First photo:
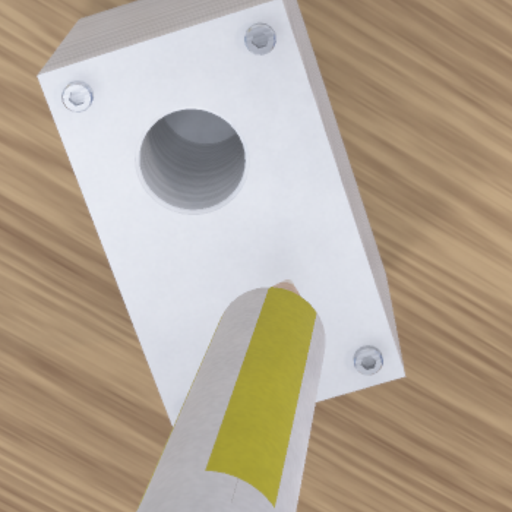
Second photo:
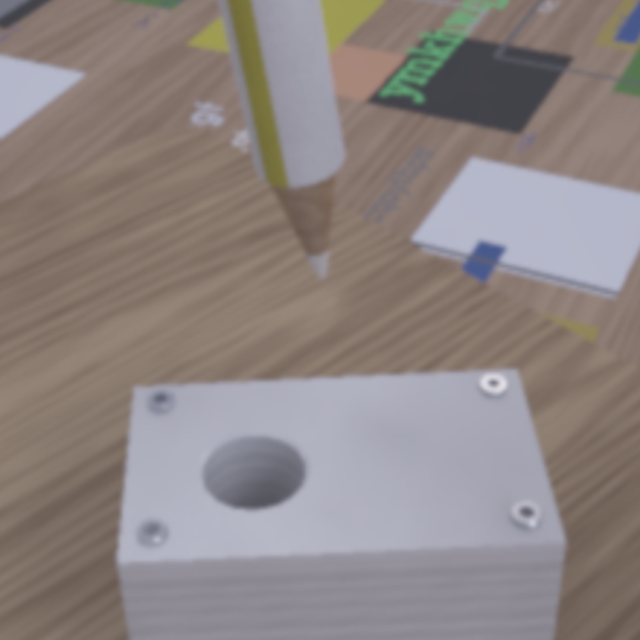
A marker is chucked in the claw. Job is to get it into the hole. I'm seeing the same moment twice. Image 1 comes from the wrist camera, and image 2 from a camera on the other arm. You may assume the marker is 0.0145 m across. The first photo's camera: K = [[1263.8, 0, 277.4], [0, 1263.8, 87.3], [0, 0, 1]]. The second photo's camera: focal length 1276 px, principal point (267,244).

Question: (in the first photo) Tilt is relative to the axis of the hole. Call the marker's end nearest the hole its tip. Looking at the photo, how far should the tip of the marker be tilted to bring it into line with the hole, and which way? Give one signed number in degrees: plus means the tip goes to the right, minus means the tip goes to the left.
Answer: -6°
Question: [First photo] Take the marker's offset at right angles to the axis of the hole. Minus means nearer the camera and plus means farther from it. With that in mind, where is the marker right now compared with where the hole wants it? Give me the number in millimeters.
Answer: +7.0 mm
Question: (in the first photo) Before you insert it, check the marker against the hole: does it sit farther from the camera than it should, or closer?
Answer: Farther
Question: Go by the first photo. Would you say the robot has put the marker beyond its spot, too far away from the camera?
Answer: Yes
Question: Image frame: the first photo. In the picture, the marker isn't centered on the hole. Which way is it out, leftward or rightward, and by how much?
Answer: Rightward, 17.4 mm
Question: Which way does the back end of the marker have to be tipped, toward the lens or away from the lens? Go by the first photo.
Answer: Away from the lens
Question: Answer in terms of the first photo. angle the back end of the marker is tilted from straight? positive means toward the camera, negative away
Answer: +6°
